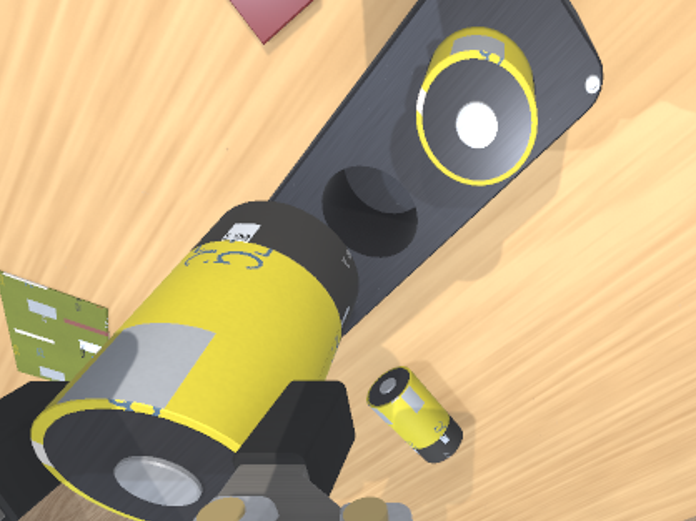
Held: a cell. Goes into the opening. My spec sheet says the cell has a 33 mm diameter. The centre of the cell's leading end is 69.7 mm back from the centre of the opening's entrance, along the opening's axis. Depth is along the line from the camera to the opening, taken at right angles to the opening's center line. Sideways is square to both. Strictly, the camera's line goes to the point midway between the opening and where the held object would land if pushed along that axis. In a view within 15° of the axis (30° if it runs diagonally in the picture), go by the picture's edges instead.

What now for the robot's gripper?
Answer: Shift the cell 13.6 mm to the right and 15.4 mm away from the viewer. Then slide it straight in.
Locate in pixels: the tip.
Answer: (288, 270)
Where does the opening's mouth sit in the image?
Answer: (370, 215)
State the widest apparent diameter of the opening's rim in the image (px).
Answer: 103 px
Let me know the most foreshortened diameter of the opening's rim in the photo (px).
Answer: 83 px
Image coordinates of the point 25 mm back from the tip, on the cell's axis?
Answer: (249, 334)
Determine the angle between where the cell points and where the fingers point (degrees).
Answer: 14°
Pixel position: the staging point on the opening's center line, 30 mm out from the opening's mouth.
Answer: (353, 259)
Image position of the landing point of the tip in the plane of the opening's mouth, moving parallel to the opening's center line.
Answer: (349, 155)
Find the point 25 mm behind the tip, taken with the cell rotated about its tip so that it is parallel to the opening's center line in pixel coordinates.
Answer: (252, 337)
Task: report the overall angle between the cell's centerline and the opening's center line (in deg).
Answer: 2°
